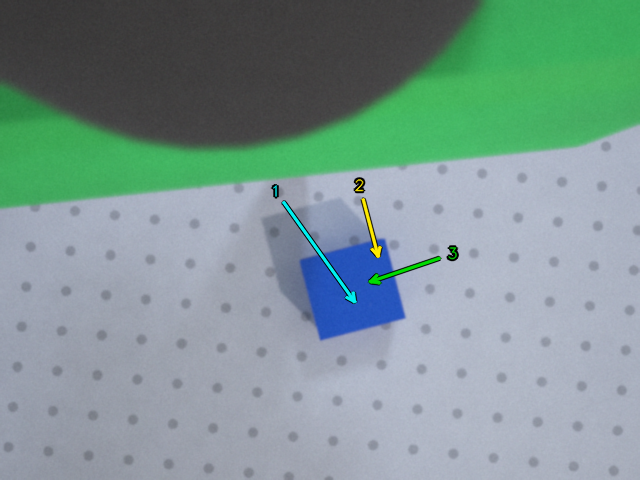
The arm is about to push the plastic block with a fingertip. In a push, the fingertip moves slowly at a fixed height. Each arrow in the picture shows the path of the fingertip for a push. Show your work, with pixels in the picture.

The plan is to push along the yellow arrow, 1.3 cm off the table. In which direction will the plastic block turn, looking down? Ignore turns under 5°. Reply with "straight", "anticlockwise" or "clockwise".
Center of mass: [351, 287]
Path: [363, 199] to [378, 256]
Looking along the push, its line passes 1.4 cm left of the center of mass.
Pushing on the left turns it clockwise.
Answer: clockwise
